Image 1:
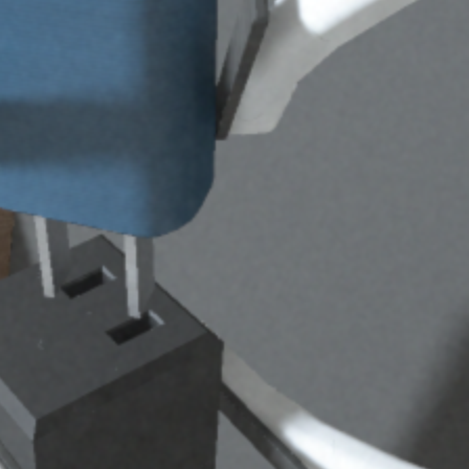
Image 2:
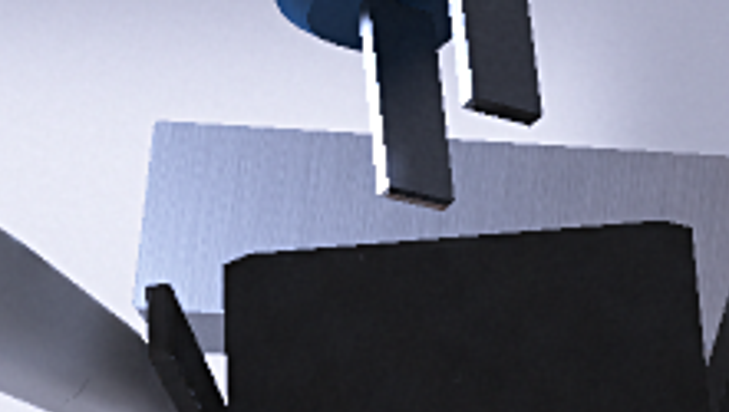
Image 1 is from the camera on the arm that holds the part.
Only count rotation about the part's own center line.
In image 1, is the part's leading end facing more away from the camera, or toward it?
away
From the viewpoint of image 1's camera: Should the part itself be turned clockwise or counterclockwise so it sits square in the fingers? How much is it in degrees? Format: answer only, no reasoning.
counterclockwise, 25°
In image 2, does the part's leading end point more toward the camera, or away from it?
toward
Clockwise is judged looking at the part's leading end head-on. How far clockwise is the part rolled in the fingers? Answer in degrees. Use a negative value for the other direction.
-25
